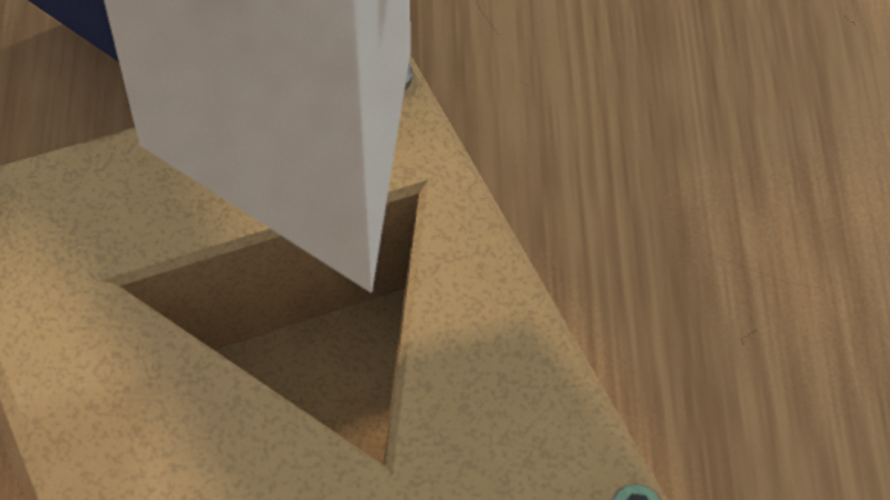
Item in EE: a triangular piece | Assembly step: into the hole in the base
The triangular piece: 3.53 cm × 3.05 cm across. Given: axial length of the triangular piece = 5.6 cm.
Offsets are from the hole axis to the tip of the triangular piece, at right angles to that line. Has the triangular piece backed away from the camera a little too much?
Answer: Yes
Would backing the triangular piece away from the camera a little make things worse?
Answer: Yes
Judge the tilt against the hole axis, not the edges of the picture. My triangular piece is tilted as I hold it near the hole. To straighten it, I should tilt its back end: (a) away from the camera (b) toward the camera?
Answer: a
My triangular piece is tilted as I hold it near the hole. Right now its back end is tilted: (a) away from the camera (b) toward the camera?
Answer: b
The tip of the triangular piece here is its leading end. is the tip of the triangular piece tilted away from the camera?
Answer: yes
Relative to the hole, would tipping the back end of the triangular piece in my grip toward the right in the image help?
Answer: Yes
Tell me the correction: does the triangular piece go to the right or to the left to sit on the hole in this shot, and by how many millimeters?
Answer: To the right, 1.4 millimeters
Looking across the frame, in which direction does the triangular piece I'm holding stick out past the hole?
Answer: To the left.
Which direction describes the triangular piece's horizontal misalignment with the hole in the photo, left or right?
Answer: Left
